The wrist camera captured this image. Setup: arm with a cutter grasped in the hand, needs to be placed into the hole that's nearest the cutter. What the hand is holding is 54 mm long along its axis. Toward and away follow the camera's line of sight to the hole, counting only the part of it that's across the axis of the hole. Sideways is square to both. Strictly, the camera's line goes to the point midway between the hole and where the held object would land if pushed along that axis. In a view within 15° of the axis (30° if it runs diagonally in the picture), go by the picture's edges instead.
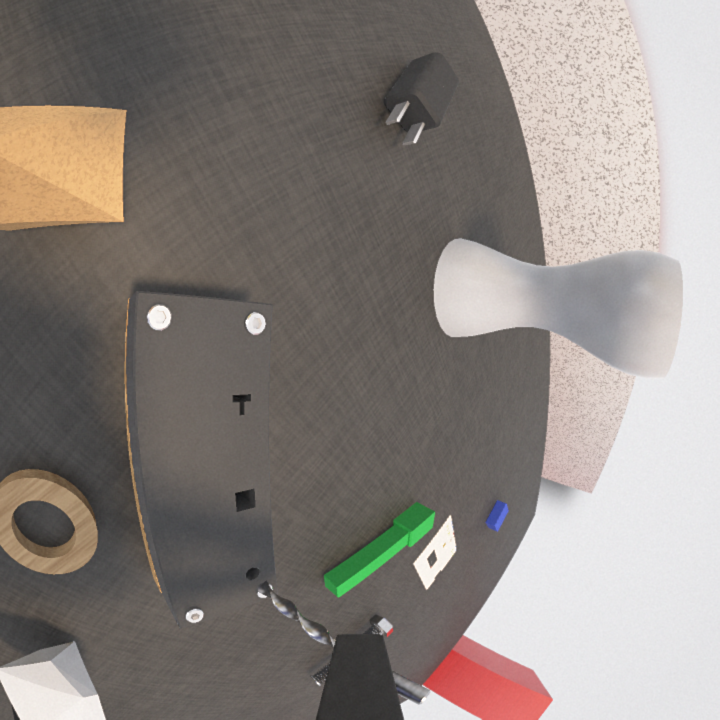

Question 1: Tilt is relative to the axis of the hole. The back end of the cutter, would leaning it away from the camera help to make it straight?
No

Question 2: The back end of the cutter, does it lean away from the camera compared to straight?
Yes

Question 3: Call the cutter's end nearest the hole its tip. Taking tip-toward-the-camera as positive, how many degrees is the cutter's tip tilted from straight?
9 degrees

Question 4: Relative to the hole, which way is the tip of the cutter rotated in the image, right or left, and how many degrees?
Left, 3 degrees

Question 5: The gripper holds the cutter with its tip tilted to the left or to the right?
The tip is tilted to the left.

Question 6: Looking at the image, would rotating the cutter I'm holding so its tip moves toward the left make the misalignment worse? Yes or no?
Yes
